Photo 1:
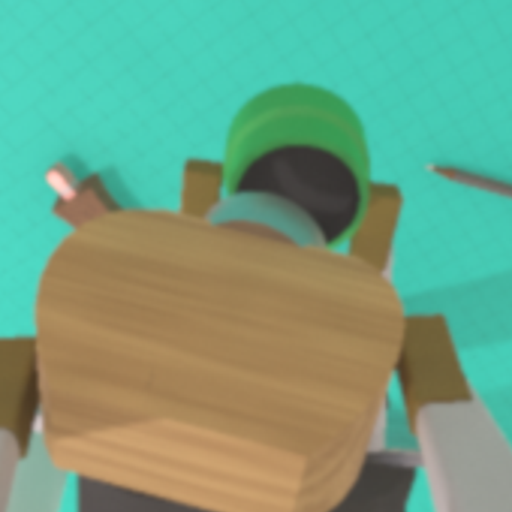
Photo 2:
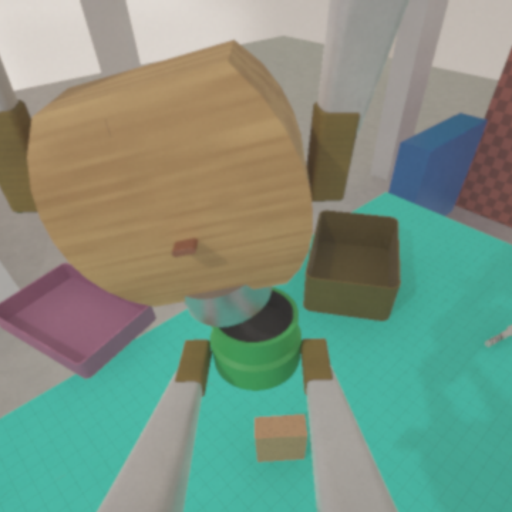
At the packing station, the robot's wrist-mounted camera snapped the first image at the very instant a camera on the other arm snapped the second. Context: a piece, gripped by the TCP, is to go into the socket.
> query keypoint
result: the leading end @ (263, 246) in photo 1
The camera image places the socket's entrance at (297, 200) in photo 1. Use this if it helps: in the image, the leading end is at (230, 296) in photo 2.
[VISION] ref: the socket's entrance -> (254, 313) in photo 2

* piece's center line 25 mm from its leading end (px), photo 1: (231, 322)
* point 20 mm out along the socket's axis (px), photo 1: (299, 255)
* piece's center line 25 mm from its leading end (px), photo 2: (201, 225)
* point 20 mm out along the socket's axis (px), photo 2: (251, 265)
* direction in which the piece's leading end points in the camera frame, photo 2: [0.22, 0.64, 0.73]
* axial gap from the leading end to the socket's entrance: 11.8 mm
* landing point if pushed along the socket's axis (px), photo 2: (234, 323)
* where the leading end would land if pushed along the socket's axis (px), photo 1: (264, 214)

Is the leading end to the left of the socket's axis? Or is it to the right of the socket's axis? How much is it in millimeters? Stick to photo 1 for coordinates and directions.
7.2 mm left

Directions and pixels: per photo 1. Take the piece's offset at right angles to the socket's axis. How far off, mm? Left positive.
7.2 mm

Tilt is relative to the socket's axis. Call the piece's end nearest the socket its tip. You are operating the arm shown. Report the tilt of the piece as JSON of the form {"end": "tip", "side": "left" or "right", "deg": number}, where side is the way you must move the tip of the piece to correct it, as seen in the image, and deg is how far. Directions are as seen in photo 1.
{"end": "tip", "side": "left", "deg": 12}

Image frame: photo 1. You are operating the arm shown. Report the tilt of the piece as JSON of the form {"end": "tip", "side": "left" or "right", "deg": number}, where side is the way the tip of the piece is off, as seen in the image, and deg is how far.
{"end": "tip", "side": "right", "deg": 12}

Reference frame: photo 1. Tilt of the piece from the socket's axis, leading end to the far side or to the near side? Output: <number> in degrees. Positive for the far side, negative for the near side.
1

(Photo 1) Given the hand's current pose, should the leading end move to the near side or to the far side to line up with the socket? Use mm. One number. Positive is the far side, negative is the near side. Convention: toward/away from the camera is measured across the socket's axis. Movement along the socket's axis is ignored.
-3.6

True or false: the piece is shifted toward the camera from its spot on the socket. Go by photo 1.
False

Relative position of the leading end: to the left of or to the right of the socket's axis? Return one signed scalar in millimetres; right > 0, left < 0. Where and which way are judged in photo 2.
-7.1

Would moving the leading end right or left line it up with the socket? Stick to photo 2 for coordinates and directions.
right
